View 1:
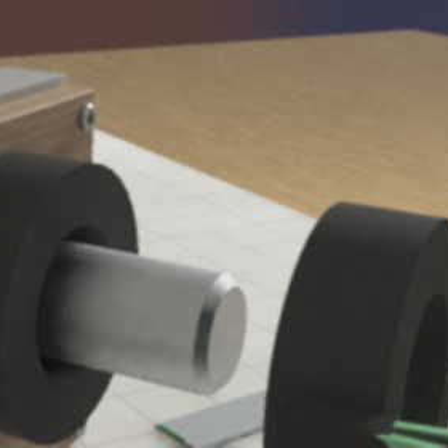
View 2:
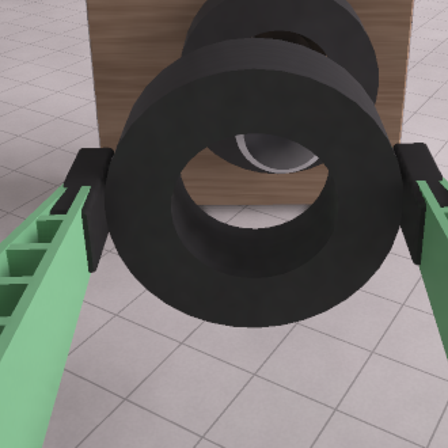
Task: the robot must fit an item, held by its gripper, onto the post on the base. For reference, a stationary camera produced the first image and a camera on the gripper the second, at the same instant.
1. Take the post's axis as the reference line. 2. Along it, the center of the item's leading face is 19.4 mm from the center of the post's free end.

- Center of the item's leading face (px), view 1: (320, 362)
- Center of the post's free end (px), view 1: (228, 336)
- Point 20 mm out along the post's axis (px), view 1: (335, 361)
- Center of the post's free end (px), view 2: (283, 134)
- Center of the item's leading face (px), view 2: (254, 164)
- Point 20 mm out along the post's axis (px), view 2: (287, 175)
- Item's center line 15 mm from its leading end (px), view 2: (255, 201)
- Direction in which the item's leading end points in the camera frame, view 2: [-0.04, -0.41, 0.91]
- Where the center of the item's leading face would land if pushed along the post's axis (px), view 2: (254, 126)
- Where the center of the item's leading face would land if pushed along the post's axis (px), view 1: (214, 338)

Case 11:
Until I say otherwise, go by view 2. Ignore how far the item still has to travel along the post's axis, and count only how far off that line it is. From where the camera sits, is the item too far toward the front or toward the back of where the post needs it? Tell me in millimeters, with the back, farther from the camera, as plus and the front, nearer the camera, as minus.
-2.6 mm

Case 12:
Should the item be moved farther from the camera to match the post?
Yes

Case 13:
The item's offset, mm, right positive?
-6.7 mm

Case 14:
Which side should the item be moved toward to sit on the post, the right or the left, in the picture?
right

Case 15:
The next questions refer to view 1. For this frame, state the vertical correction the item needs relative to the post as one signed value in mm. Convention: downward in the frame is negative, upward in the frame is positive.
+0.7 mm

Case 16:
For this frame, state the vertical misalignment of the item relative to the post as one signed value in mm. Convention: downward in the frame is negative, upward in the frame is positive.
-0.7 mm
